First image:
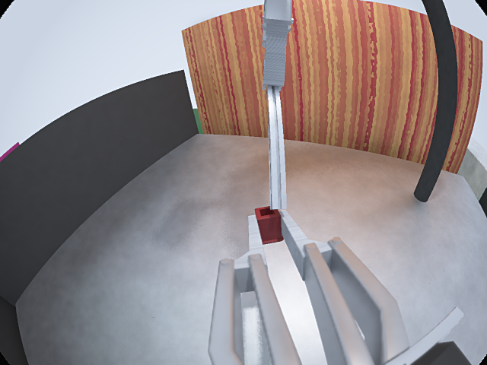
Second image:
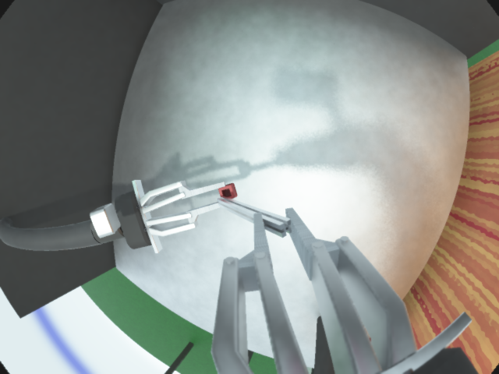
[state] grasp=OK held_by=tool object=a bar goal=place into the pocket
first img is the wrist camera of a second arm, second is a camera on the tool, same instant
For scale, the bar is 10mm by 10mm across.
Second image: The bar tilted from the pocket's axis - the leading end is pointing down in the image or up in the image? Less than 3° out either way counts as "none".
none
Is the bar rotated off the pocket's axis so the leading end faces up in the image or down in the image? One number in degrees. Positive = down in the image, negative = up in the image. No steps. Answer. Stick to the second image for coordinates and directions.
-1
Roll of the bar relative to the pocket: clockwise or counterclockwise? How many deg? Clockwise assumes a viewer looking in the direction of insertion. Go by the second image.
Unclear from this view: probably between 20° clockwise and 11° counterclockwise. A closer look or another angle would help.
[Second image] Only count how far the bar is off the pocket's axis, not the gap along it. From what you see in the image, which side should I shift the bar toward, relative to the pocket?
The right
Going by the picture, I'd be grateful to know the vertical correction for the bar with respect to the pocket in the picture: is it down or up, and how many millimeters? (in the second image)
Up, 9.4 mm
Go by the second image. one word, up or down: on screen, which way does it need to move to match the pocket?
up
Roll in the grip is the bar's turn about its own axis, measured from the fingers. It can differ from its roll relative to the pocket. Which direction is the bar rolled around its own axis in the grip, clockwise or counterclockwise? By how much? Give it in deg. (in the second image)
Unclear from this view: somewhere between 6° clockwise and 25° counterclockwise. I'd look again from closer, or from another side.
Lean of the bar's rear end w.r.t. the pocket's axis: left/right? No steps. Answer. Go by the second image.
right
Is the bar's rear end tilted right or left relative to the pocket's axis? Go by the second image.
right
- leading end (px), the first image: x=278, y=209
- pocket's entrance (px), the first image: x=266, y=211
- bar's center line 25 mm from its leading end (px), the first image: x=277, y=175
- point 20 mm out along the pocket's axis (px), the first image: x=264, y=187
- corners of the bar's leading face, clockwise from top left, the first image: x=270, y=209, x=272, y=209, x=286, y=208, x=283, y=209
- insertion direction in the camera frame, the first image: [0.15, 0.93, 0.34]
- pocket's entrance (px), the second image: x=226, y=193
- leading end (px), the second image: x=221, y=201
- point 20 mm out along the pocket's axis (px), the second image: x=223, y=195
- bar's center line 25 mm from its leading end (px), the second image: x=228, y=204
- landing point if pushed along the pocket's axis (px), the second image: x=221, y=200
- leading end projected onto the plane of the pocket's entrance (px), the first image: x=278, y=215
